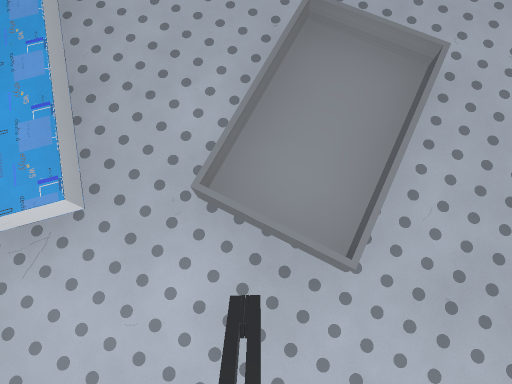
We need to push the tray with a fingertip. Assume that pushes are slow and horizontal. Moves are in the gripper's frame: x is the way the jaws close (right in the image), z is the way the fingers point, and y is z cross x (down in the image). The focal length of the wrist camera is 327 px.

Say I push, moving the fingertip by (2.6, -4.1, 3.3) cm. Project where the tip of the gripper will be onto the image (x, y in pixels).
(288, 208)

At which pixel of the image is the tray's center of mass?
(323, 123)

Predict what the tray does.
It slides along with almost no turn.

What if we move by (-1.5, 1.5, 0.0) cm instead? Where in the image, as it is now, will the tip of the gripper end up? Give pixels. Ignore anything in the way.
(219, 322)

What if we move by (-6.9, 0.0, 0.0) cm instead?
(122, 302)

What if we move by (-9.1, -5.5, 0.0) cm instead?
(58, 212)

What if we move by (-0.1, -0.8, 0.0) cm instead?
(242, 290)

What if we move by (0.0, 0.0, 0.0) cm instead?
(245, 301)

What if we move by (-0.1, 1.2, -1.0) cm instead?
(243, 331)
